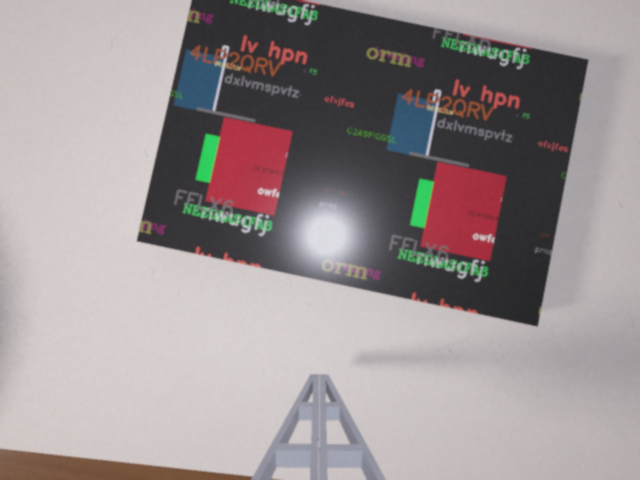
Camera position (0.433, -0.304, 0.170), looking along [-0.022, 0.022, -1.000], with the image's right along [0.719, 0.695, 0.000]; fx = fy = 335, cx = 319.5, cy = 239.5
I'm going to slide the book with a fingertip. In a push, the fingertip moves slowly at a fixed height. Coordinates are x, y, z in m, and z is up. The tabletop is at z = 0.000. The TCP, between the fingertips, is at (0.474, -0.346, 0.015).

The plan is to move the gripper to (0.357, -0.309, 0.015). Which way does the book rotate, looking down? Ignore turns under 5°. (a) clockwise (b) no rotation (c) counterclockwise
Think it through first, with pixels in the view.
The push goes from (319, 379) to (195, 146).
In the view, it goes mostly up.
The center of mass is at (361, 156).
The push's line passes left of the center of mass.
Pushing up, left of the center of mass, turns it clockwise.
Answer: a
